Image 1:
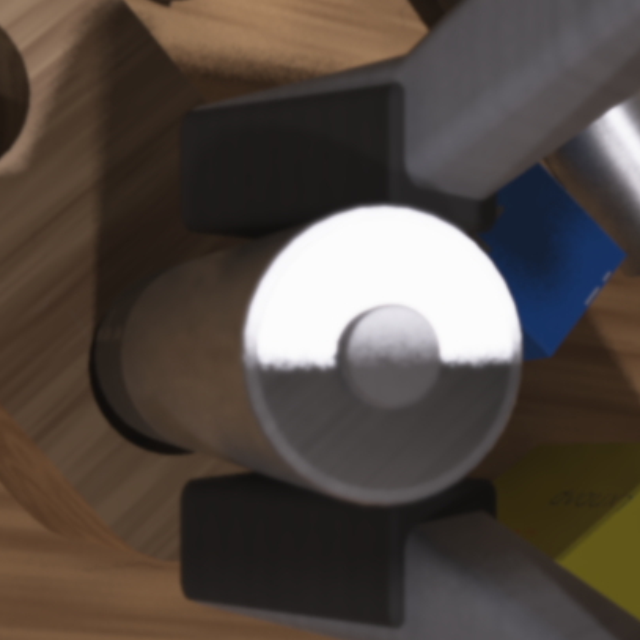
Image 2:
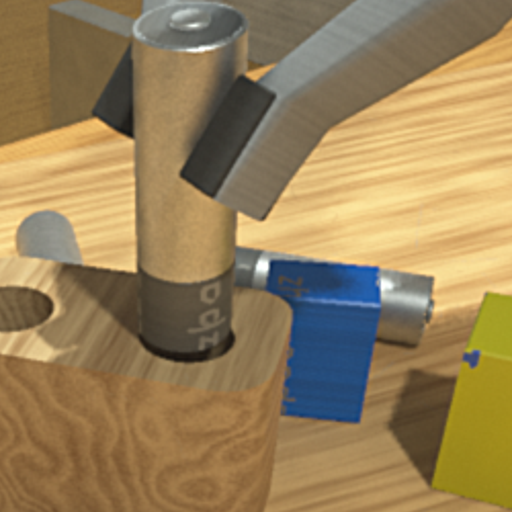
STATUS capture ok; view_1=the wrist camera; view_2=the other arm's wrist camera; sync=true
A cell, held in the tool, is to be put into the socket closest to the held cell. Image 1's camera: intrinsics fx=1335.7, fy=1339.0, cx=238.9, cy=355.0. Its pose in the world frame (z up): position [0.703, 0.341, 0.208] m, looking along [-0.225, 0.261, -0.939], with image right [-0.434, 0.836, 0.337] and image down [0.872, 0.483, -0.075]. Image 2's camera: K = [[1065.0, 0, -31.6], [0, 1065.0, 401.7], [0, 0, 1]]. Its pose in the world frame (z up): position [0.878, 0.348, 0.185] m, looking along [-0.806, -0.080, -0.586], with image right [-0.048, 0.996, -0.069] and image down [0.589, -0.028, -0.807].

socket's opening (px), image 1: (174, 366)
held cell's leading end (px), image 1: (181, 355)
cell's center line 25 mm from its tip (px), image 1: (231, 355)
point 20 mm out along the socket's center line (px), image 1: (228, 354)
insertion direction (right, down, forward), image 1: [-0.34, 0.07, 0.94]
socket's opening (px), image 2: (186, 336)
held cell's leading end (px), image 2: (183, 323)
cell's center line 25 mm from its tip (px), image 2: (185, 230)
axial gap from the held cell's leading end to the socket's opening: 2.8 mm
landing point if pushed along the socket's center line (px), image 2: (183, 334)
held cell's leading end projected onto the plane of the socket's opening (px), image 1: (174, 357)

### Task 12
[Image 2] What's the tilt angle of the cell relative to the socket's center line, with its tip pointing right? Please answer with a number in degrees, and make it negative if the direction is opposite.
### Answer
2

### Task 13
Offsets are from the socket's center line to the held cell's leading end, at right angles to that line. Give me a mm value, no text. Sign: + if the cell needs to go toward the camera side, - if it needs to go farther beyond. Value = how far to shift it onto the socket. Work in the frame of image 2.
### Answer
0.9

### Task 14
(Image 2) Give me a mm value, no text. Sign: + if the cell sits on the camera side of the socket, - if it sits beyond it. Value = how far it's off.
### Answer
-0.9

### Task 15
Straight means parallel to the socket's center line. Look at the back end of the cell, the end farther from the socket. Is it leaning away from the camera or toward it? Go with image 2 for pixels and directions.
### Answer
Toward it

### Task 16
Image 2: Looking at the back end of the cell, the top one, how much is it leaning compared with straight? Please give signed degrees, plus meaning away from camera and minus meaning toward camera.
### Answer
-7°
